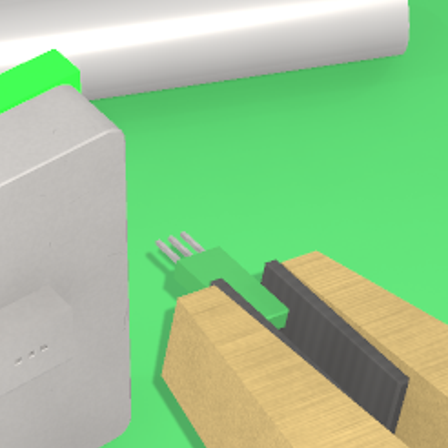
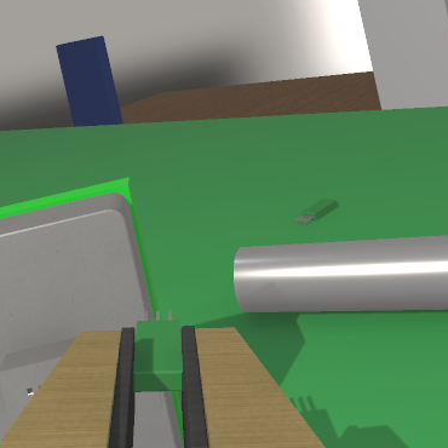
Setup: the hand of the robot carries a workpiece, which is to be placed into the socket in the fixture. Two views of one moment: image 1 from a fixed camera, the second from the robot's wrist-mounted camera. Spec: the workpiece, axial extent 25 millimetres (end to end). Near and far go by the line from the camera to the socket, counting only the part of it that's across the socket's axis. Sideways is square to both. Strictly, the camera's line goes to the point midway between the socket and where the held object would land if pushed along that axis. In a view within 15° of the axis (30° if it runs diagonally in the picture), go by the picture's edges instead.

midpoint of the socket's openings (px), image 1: (31, 354)
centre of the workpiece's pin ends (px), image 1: (170, 237)
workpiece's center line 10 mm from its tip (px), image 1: (207, 272)
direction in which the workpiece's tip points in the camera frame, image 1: [-0.58, -0.54, 0.60]
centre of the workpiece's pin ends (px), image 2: (158, 312)
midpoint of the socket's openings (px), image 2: (41, 388)
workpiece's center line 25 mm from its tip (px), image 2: (158, 382)
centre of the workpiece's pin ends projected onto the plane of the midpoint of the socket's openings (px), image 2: (158, 312)
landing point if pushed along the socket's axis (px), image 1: (169, 237)

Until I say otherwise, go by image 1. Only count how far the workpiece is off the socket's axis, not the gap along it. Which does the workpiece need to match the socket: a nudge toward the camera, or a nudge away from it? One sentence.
It needs a nudge toward the camera.

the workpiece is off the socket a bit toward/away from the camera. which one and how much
away, 5 mm

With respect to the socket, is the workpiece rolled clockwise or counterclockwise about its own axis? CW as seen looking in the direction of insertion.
clockwise

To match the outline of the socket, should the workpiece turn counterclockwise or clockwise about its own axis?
counterclockwise
